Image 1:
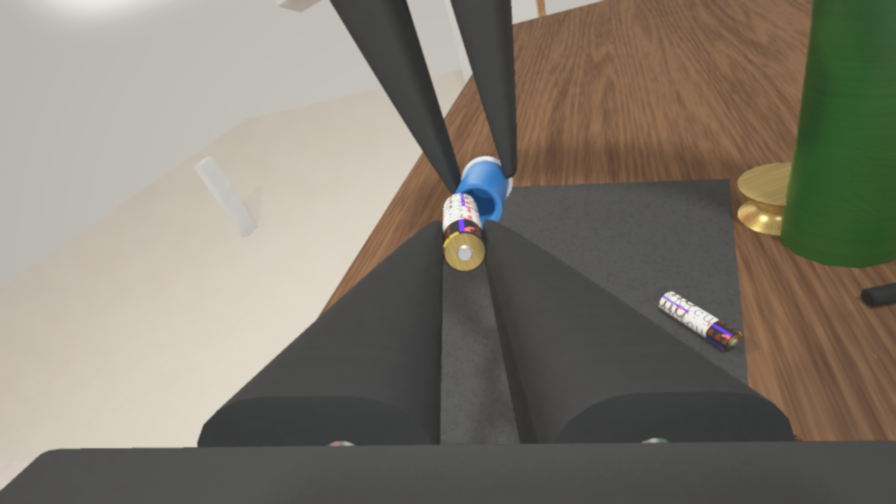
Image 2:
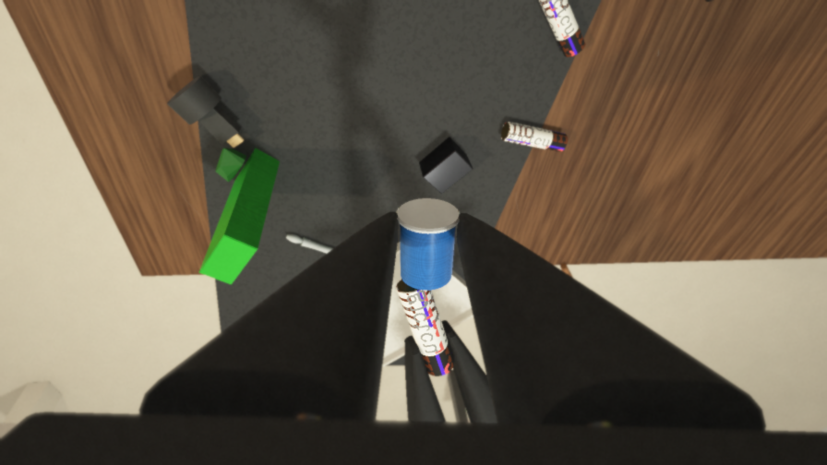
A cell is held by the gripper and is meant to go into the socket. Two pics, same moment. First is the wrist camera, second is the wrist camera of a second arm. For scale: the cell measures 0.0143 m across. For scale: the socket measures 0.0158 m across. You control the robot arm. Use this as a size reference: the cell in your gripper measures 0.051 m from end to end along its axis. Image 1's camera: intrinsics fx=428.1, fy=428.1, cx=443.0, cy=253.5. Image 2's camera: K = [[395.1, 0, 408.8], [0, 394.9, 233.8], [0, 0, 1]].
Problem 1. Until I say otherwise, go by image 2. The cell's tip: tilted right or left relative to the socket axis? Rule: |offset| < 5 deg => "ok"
left

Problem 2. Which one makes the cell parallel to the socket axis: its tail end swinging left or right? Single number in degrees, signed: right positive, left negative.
-16.4

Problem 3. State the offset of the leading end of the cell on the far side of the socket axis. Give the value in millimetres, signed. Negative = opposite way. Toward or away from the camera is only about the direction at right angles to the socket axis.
-2.4

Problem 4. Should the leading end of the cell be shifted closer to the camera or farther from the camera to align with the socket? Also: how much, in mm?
farther, 2.4 mm

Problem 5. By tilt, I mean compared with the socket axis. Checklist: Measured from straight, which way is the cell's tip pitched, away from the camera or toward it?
The tip is pitched 4.9° away from the camera.

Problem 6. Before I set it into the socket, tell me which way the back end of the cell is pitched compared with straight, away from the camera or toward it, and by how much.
Toward the camera by 4.9°
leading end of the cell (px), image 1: [460, 209]
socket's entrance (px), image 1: [476, 207]
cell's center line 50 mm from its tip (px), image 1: [464, 252]
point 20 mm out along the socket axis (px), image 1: [467, 229]
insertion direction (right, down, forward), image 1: [0.24, -0.52, 0.82]
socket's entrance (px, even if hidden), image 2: [426, 273]
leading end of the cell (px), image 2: [411, 282]
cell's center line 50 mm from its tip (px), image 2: [439, 365]
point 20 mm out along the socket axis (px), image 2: [424, 307]
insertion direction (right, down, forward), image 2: [0.00, -0.84, -0.54]
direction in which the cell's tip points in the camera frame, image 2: [-0.28, -0.85, -0.44]
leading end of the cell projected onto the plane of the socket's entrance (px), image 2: [411, 276]
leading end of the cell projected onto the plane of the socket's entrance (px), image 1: [461, 206]
